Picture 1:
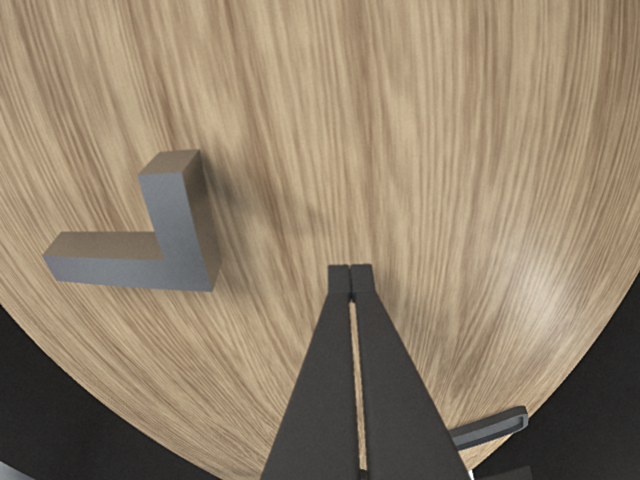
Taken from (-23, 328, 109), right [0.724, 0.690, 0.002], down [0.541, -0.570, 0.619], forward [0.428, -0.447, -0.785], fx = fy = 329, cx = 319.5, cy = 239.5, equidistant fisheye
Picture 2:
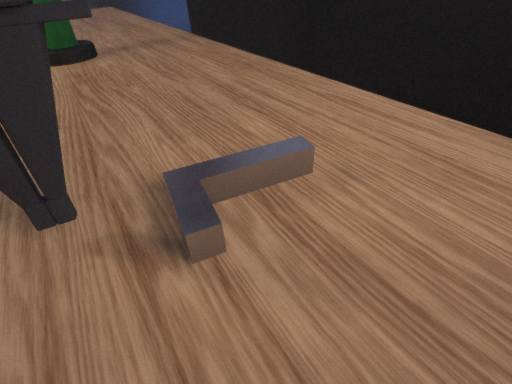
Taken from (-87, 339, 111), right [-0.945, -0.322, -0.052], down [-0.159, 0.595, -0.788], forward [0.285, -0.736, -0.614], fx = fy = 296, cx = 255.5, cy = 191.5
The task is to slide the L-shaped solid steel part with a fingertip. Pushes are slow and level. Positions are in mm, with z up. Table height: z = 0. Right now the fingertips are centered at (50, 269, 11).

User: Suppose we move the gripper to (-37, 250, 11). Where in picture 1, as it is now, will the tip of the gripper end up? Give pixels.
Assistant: (141, 174)

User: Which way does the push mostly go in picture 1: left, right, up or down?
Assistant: left

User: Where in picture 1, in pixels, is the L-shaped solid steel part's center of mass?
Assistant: (138, 245)

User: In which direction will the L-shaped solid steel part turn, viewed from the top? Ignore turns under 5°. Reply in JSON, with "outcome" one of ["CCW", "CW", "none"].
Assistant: {"outcome": "CCW"}
